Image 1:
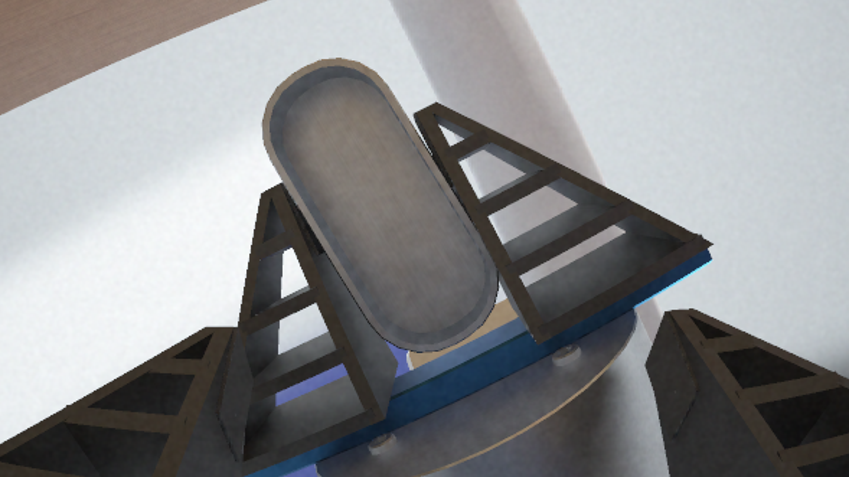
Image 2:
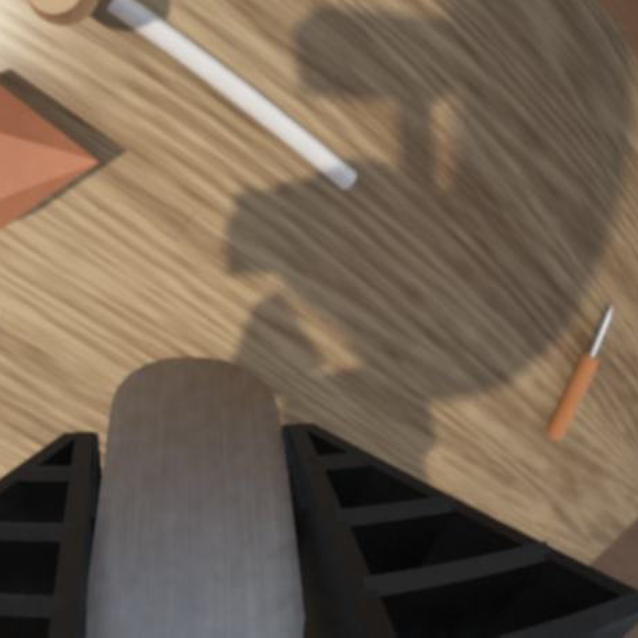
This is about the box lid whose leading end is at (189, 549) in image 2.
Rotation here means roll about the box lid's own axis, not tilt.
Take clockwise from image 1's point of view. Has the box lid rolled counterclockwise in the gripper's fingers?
Yes

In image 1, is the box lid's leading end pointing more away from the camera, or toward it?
Toward
